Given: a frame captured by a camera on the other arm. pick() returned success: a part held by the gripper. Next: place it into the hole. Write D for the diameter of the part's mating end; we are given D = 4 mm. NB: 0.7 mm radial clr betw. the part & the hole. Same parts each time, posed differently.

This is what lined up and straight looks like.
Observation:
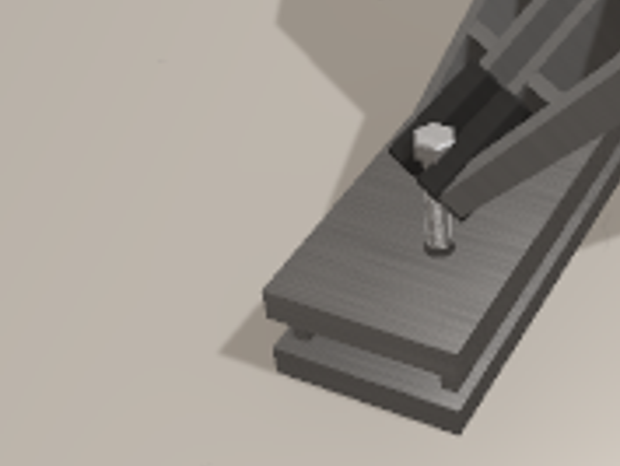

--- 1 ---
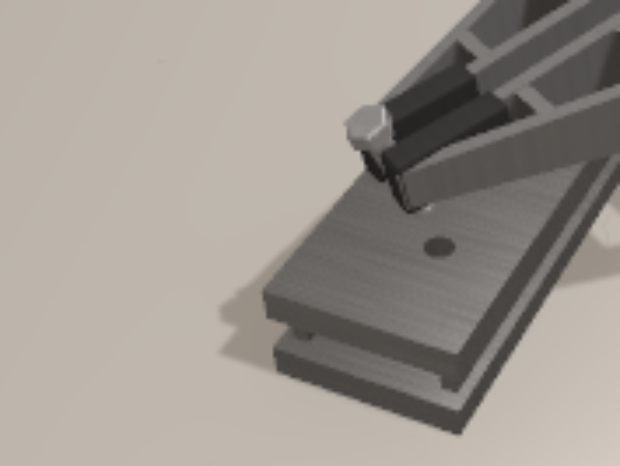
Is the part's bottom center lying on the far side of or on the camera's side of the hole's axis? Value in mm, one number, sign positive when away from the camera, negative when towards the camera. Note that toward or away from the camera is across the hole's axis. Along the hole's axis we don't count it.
-3.5
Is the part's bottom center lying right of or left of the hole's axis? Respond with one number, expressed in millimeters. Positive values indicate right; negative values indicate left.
-2.1
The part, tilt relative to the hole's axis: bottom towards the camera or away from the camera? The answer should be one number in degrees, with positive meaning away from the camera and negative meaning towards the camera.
11.8
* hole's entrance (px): [439, 247]
